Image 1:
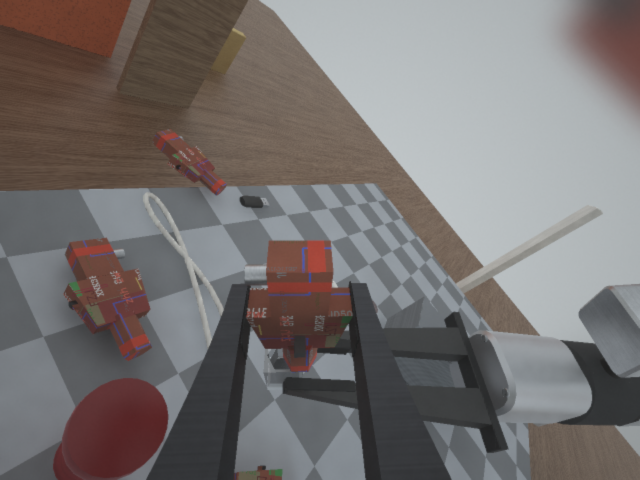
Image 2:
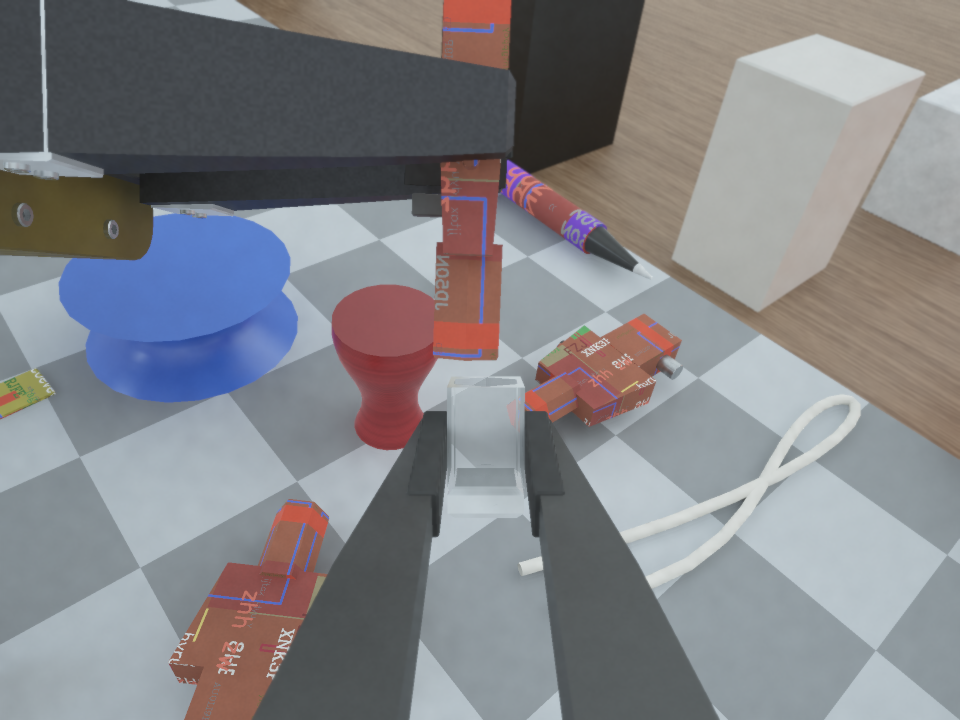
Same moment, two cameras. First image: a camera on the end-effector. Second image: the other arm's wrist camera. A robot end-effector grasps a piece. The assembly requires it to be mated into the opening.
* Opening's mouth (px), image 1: (283, 354)
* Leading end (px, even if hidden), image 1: (299, 358)
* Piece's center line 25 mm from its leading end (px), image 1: (299, 336)
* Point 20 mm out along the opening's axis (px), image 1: (282, 339)
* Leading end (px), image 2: (466, 357)
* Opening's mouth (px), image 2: (485, 381)
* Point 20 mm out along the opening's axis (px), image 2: (485, 301)
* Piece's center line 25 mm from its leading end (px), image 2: (469, 251)
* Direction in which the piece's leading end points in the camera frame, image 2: [-0.04, 0.99, 0.10]
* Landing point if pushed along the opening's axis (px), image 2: (466, 386)
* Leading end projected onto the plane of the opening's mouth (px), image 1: (299, 363)
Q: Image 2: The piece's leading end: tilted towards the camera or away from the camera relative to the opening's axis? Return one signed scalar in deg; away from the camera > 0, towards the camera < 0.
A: 0
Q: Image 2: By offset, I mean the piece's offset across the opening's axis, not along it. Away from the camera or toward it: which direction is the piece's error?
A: Toward the camera.
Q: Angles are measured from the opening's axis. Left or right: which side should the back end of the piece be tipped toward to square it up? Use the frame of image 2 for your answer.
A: Left
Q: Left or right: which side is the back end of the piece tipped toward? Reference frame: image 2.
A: Right
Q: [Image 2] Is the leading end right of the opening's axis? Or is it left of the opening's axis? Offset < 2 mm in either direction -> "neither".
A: Left
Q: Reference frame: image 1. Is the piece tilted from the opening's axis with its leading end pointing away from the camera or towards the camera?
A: Towards
